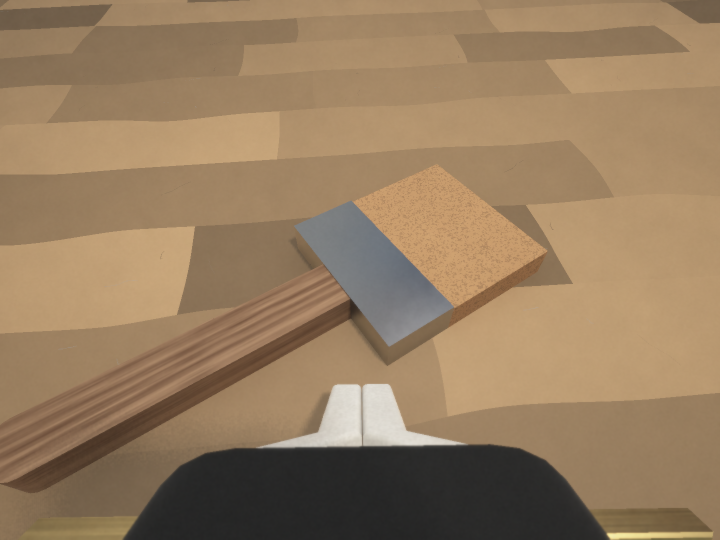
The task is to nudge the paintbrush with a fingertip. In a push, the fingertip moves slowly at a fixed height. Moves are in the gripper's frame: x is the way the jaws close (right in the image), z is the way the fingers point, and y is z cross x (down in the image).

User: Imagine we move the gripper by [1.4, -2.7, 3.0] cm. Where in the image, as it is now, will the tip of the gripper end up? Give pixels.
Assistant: [400, 295]

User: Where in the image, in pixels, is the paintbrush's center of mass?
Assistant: [349, 284]

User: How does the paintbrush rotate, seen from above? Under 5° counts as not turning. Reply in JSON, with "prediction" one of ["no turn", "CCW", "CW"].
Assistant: {"prediction": "CCW"}

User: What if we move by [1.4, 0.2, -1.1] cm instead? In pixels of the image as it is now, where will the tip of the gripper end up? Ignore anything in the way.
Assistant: [416, 441]

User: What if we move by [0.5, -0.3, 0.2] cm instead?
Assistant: [377, 401]

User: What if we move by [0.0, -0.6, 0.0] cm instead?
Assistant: [361, 393]
